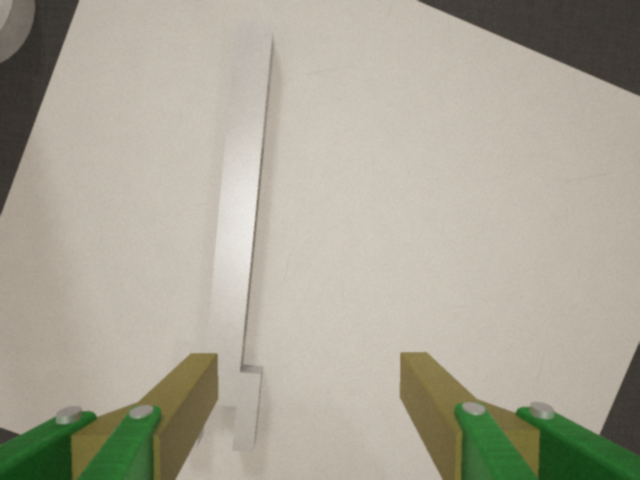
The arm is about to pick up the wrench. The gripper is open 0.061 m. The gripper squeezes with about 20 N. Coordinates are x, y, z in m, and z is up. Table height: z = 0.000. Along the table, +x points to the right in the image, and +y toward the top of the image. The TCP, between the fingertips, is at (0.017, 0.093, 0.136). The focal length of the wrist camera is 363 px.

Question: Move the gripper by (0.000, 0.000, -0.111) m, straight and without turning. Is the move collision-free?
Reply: Yes
